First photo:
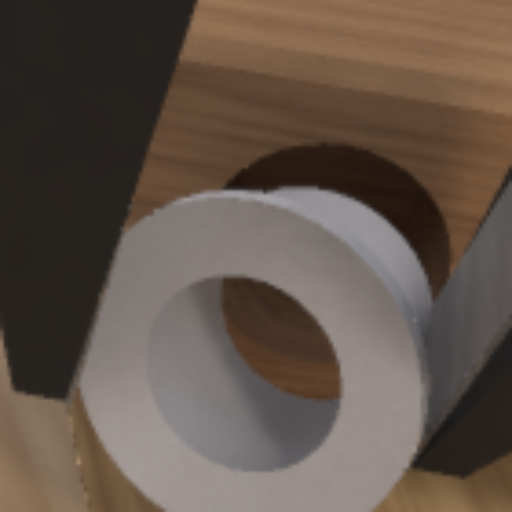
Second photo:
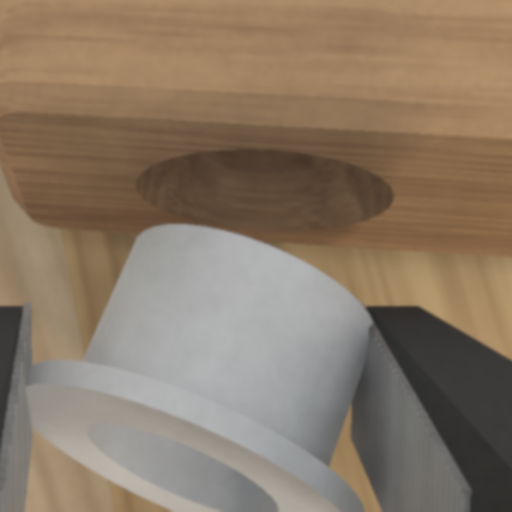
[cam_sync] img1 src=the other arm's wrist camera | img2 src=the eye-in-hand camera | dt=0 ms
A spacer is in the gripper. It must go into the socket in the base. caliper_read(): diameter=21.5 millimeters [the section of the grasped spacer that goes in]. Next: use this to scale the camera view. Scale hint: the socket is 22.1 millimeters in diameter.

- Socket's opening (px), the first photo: (324, 256)
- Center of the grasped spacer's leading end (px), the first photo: (310, 309)
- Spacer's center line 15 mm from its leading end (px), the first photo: (247, 369)
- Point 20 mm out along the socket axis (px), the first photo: (312, 375)
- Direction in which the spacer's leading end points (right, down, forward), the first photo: [0.44, -0.30, 0.84]
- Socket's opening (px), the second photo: (263, 194)
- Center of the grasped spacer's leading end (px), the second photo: (251, 292)
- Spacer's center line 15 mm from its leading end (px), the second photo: (187, 456)
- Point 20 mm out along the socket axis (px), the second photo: (253, 428)
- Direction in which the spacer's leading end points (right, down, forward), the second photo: [0.39, -0.81, 0.43]
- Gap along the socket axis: 9 mm
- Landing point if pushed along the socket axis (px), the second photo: (256, 195)
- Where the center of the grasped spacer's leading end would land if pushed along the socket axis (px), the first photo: (316, 261)
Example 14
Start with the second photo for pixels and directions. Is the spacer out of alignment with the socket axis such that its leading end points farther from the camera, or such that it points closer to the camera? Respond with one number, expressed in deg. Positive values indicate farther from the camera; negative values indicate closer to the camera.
8
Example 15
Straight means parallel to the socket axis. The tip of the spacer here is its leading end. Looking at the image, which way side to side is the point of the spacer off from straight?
Right
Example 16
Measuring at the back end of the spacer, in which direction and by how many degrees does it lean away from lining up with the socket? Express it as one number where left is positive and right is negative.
+18°
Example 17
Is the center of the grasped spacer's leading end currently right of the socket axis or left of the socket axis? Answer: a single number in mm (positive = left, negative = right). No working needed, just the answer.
1
